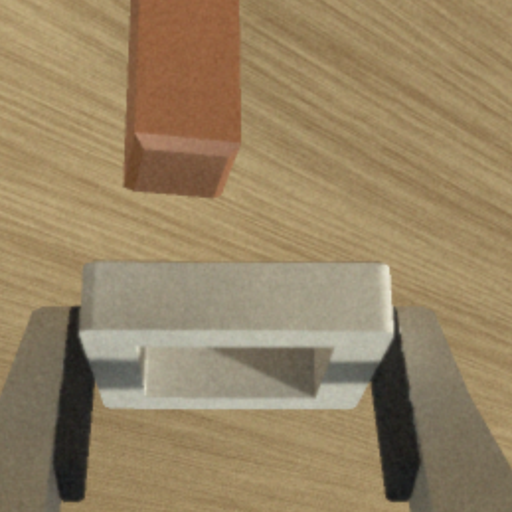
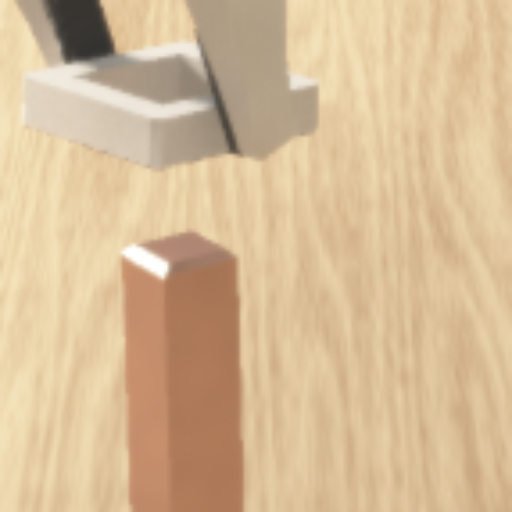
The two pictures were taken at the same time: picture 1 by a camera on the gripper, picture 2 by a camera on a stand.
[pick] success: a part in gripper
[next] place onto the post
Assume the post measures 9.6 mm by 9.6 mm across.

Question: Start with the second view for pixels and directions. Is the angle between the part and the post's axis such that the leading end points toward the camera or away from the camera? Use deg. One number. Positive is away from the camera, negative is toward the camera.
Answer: -2
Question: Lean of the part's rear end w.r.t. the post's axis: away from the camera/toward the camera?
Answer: Away
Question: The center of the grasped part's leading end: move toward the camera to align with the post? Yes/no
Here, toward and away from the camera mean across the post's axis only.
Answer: Yes
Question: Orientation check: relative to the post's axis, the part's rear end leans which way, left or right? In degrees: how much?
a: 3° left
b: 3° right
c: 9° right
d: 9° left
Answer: b
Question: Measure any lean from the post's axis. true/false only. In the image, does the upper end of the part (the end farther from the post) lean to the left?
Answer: false
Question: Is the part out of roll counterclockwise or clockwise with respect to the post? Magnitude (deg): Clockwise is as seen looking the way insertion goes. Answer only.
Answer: Counterclockwise, 10°
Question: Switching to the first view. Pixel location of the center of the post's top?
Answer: (180, 174)
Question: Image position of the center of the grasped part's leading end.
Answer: (232, 310)
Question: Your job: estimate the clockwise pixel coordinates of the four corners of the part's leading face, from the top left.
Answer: (81, 258), (391, 259), (351, 352), (107, 351)
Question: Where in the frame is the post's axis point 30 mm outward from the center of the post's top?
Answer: (175, 497)
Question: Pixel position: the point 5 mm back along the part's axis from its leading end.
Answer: (232, 364)
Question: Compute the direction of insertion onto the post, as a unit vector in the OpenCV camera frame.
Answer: [0.00, -0.90, 0.43]
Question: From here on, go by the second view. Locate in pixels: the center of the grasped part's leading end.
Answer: (170, 128)
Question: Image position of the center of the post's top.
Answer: (179, 247)
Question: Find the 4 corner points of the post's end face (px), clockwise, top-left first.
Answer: (133, 245), (191, 230), (226, 248), (166, 264)
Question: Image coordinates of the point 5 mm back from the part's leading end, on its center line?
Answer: (171, 86)
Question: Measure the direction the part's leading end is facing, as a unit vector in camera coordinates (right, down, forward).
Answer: [-0.05, 0.99, 0.13]
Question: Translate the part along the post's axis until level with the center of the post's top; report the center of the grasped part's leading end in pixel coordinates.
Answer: (173, 229)
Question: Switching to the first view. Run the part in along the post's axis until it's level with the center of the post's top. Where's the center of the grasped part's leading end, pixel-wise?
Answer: (231, 191)
